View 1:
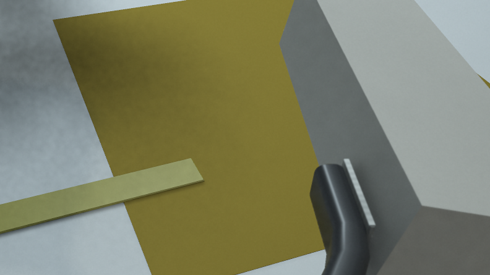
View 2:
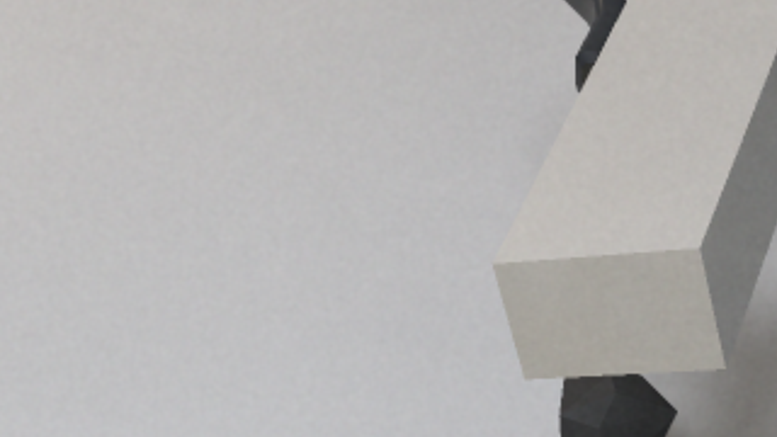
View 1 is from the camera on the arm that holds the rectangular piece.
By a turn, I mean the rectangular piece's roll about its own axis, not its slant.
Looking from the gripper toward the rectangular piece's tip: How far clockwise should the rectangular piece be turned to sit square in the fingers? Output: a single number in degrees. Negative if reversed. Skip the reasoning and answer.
-11
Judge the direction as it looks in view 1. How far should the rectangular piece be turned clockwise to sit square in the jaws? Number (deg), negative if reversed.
-11
